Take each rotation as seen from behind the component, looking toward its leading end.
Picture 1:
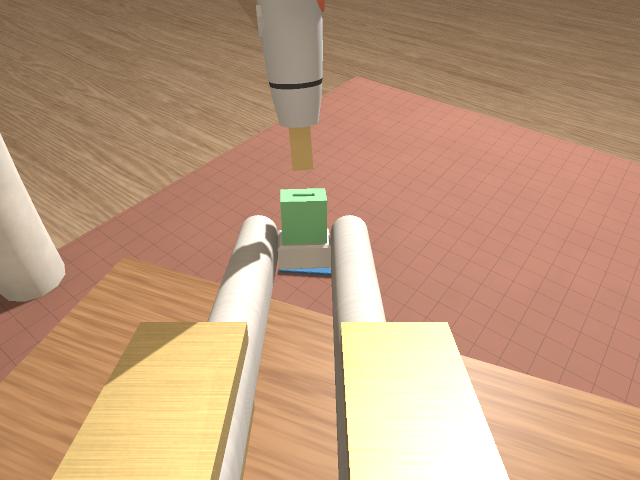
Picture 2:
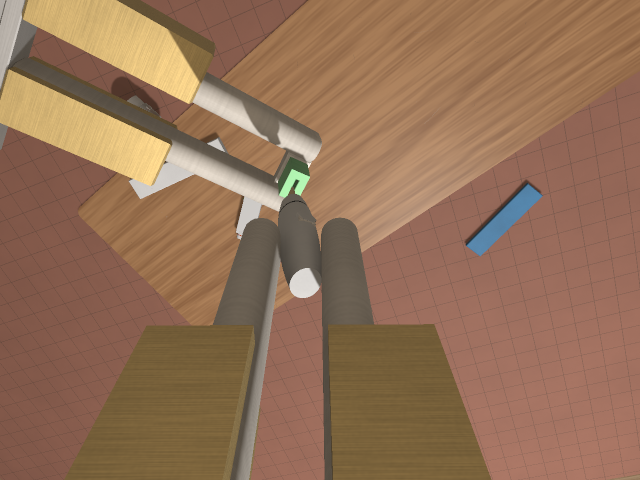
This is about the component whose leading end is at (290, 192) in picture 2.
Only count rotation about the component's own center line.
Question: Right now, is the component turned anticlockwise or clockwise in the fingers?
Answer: Clockwise
